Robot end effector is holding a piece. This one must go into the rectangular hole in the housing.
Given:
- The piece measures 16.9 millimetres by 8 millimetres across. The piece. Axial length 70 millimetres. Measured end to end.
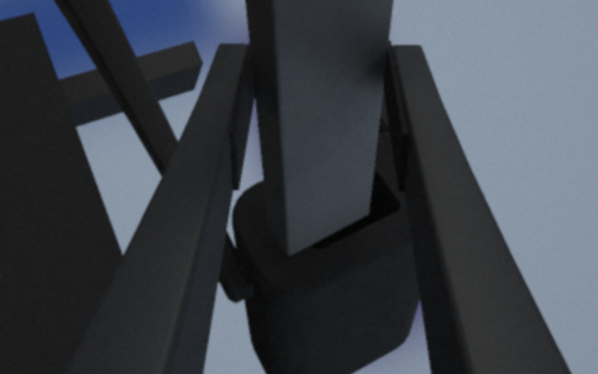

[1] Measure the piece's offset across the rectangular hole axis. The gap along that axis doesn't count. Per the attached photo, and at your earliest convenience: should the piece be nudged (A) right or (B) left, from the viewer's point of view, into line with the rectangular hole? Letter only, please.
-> A
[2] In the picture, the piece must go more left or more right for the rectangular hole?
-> More right
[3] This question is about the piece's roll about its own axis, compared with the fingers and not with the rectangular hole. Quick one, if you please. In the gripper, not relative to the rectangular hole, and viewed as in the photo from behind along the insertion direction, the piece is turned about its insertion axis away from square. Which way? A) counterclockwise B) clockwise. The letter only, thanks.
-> A
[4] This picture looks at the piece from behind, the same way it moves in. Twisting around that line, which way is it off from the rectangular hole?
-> Counterclockwise.
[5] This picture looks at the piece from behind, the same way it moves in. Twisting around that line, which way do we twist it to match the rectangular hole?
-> Clockwise.
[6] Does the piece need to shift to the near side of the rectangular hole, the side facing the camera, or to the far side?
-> far
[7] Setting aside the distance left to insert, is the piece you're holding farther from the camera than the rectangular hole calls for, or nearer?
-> Nearer
